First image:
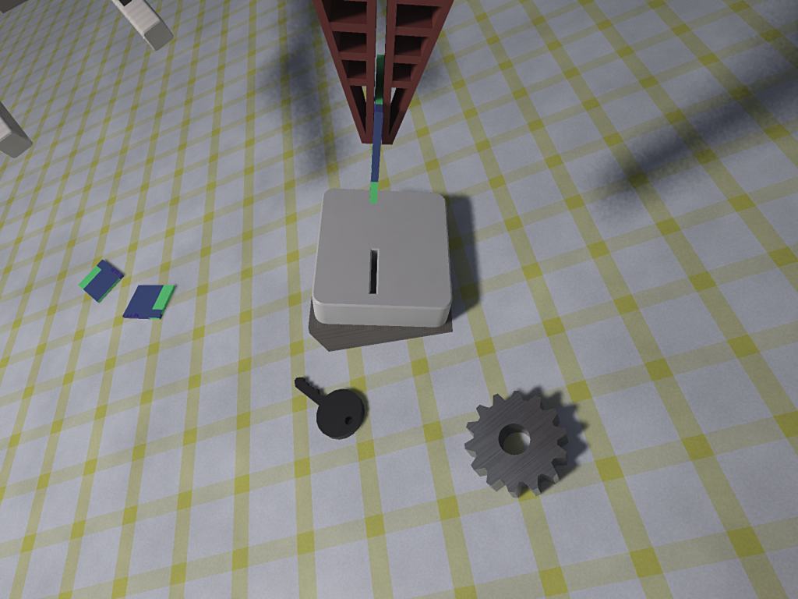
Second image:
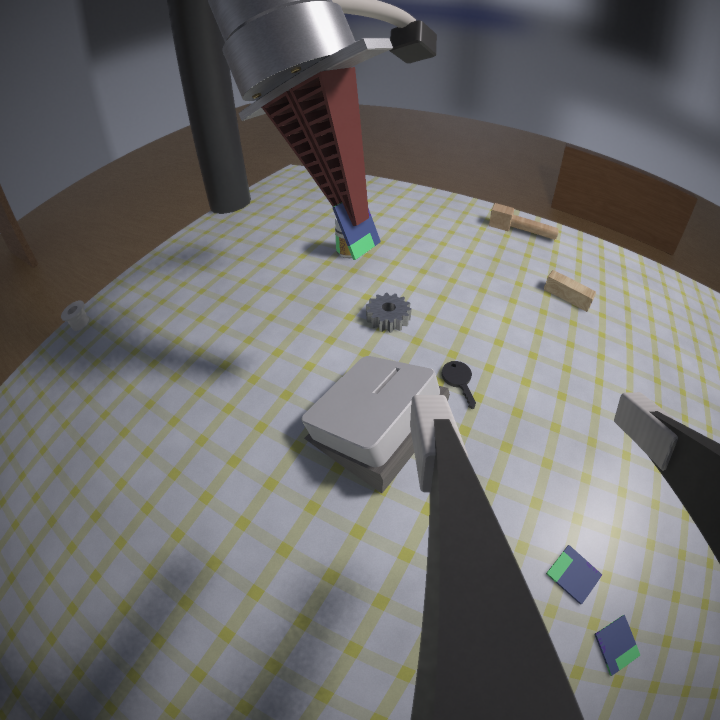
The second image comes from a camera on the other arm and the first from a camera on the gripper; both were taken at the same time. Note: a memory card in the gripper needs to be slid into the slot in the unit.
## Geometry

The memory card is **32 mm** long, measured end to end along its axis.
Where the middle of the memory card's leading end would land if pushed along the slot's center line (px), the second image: [405, 361]
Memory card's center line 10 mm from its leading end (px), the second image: [361, 235]
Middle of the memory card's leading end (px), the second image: [367, 250]
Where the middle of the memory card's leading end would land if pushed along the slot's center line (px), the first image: [370, 308]
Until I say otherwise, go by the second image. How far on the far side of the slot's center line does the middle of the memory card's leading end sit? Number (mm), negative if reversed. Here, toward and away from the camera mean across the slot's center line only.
13.1
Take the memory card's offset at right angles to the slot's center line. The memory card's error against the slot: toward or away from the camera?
Away
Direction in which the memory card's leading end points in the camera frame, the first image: [-0.09, 0.53, 0.85]
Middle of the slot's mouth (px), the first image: [374, 270]
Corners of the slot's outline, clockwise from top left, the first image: [371, 249], [377, 249], [376, 292], [370, 292]
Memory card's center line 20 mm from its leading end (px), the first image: [377, 120]
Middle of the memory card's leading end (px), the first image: [374, 174]
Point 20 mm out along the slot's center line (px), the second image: [377, 355]
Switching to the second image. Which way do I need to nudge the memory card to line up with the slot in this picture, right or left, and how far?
Left, 16.1 mm
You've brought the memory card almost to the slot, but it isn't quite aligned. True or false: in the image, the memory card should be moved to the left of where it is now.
True
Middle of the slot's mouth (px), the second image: [386, 380]
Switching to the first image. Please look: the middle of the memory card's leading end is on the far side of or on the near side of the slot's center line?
Near side
